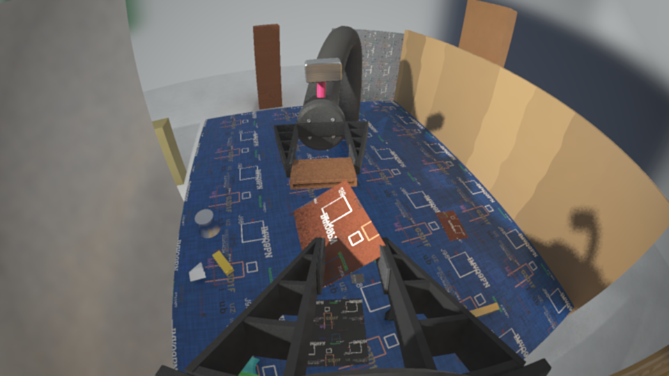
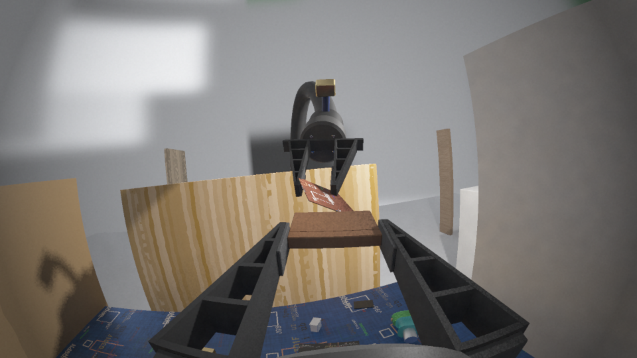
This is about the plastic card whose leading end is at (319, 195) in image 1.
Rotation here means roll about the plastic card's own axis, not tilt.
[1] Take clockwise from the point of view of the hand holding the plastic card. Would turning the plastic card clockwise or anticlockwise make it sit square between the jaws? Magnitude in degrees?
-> 27° clockwise

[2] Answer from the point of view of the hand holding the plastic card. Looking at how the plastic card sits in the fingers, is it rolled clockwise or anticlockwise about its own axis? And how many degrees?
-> 27° anticlockwise

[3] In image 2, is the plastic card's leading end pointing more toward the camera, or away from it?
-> Toward
